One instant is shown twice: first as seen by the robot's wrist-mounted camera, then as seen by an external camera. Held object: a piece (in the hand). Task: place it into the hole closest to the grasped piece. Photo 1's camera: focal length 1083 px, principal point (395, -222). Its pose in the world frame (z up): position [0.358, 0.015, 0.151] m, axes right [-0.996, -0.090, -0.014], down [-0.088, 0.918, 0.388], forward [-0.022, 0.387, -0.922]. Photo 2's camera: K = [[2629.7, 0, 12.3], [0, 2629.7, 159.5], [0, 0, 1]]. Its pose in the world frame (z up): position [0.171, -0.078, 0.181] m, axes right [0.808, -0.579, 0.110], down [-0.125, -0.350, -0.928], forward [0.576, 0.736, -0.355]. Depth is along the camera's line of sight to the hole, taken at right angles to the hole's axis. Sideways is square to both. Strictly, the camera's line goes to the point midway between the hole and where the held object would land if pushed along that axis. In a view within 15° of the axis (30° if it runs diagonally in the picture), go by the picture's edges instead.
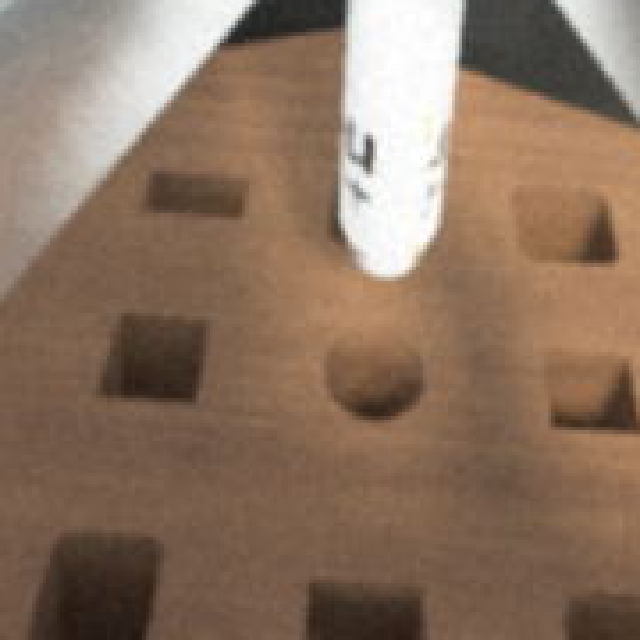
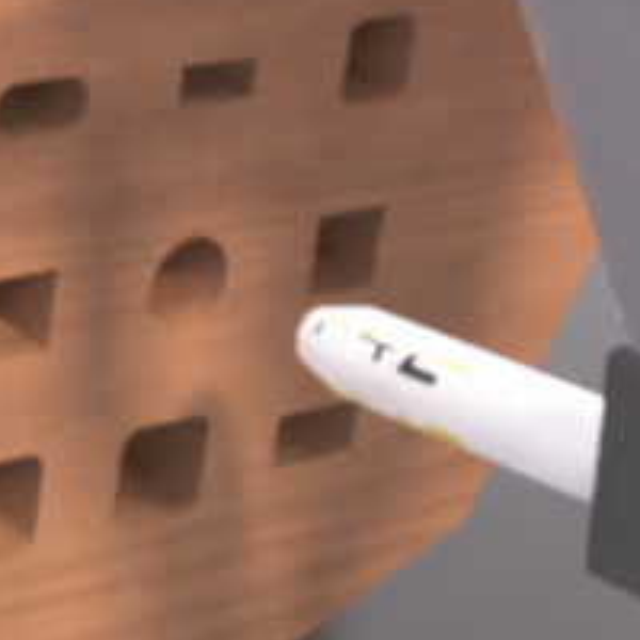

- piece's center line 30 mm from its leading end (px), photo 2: (538, 426)
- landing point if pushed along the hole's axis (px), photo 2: (194, 262)
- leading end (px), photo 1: (386, 248)
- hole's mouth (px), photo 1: (374, 373)
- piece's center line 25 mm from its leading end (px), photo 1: (401, 61)
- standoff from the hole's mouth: 20.4 mm
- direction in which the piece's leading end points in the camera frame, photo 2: [-0.61, -0.24, 0.75]
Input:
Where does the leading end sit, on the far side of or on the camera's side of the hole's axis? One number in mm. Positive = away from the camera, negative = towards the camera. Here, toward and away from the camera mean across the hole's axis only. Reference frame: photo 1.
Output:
-2.4
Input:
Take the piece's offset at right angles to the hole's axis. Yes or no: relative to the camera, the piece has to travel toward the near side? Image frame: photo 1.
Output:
No
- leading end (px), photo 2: (318, 336)
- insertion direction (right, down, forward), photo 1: [-0.09, 0.92, 0.39]
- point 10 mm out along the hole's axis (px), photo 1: (382, 305)
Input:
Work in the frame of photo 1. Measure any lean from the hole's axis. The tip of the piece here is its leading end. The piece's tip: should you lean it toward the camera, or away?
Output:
toward
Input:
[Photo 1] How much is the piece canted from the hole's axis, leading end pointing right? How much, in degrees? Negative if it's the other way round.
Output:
1
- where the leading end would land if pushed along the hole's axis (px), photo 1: (369, 393)
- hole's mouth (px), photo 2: (188, 282)
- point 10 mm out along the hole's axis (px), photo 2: (247, 318)
